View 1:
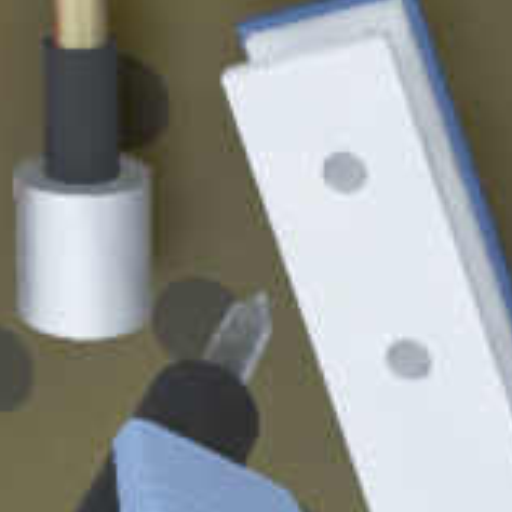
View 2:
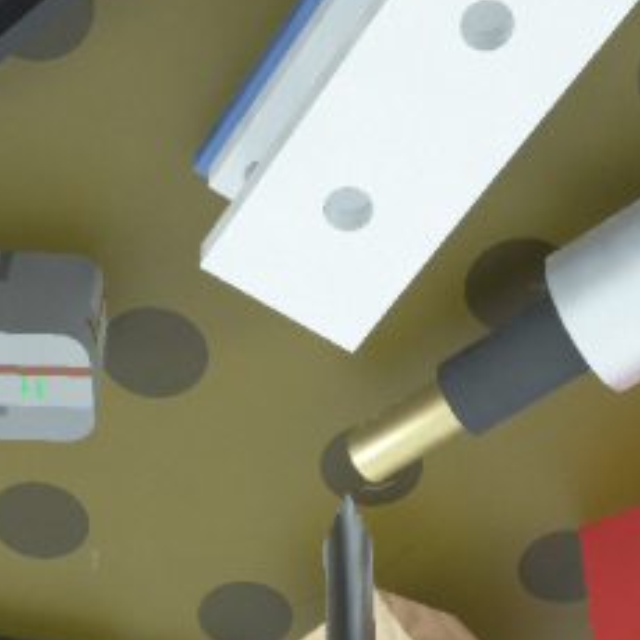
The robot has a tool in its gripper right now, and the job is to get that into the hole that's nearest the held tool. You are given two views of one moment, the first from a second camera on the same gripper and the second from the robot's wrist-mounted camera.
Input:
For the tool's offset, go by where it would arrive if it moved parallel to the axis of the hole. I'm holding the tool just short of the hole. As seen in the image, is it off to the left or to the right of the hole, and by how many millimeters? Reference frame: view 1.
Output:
To the left, 4 mm
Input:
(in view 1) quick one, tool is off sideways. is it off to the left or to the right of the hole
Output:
to the left
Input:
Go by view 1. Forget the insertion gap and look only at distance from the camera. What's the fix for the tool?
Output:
Move it away from the camera.
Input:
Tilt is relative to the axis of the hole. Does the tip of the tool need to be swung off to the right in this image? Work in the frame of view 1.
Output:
No.
